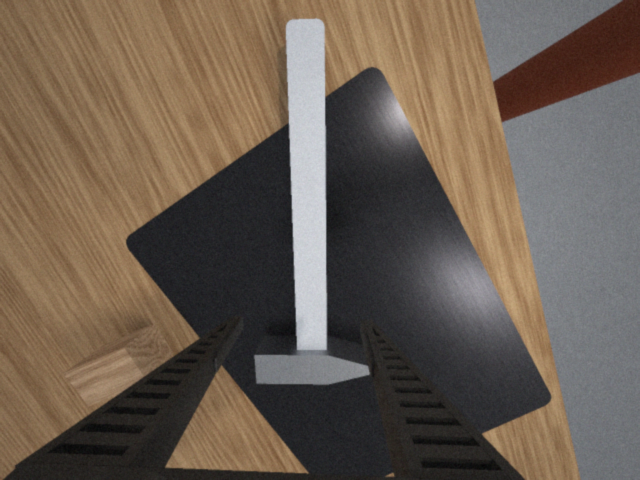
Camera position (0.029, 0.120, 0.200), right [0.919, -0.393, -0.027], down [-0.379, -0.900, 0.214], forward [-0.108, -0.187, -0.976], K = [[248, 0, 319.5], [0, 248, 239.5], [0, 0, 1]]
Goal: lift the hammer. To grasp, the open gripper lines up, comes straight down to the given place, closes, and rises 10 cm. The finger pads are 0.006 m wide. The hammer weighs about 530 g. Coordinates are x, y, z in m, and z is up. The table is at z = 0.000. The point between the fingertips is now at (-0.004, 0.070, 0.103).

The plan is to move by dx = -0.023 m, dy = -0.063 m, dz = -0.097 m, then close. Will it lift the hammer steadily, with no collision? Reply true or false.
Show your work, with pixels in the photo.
Open fingertips: (288, 331) and (346, 333)
Their height above the table: 0.005 m
Way in: clear.
The fingers overlap it by 0.015 m from their tips.
Width at the pads: 0.024 m
Once gripped, the pads press on it head-on.
Weight: about 530 g
Center of mass: (308, 341), 0.005 m horizontally from the middle of where it's gripped
The pads can hold that.
Answer: true

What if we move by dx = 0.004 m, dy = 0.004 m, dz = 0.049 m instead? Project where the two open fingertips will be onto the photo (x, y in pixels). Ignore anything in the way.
(185, 410) and (397, 417)
